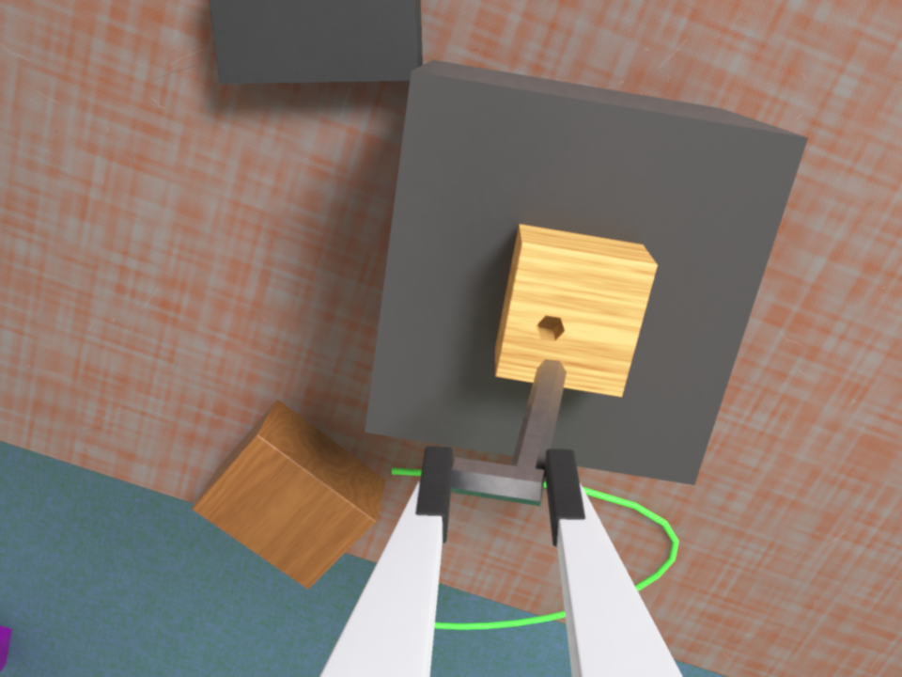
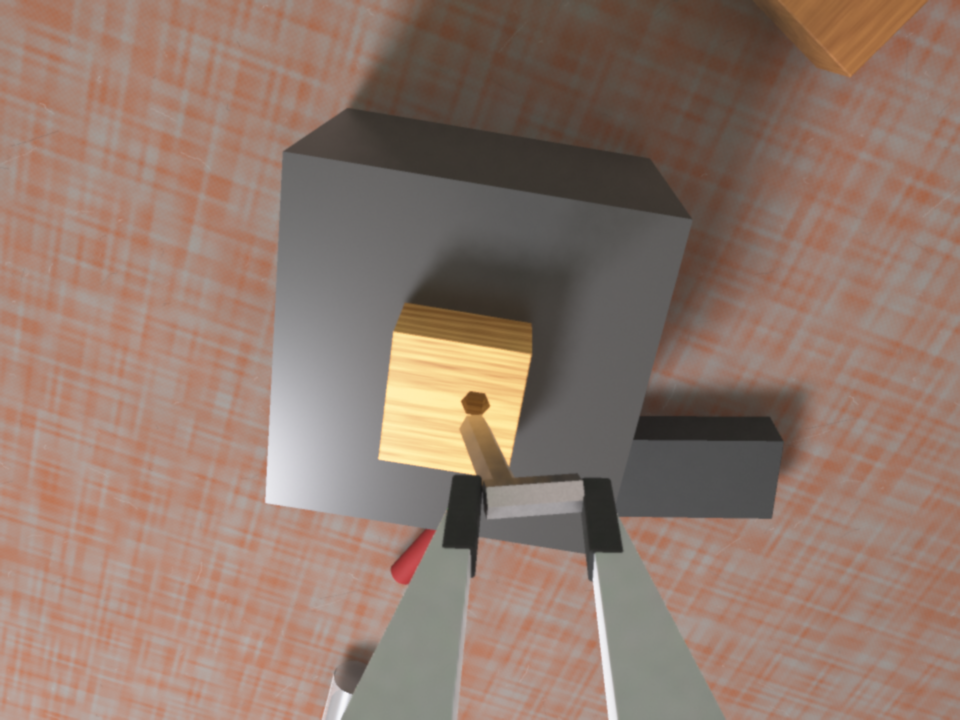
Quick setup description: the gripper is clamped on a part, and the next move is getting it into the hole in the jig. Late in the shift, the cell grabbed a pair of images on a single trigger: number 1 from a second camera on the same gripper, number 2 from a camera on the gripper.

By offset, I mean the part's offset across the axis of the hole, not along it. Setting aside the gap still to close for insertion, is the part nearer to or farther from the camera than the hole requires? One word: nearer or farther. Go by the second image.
nearer
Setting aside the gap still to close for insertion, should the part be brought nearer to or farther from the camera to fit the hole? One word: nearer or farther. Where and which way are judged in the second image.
farther
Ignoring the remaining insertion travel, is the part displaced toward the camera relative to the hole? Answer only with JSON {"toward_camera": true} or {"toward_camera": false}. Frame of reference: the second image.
{"toward_camera": true}
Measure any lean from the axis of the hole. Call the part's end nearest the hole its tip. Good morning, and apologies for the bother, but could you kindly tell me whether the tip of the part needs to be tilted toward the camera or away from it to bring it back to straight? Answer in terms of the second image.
Toward
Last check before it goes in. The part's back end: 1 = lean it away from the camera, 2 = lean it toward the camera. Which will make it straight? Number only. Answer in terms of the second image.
1
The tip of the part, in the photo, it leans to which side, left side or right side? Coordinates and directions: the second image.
left
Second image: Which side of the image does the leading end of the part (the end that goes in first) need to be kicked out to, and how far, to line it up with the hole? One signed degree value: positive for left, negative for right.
-10°
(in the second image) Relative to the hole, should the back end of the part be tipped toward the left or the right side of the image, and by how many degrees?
Toward the left side, 10 degrees
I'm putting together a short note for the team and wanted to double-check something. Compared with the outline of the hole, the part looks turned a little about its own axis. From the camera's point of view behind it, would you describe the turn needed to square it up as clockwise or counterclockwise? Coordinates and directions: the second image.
Clockwise
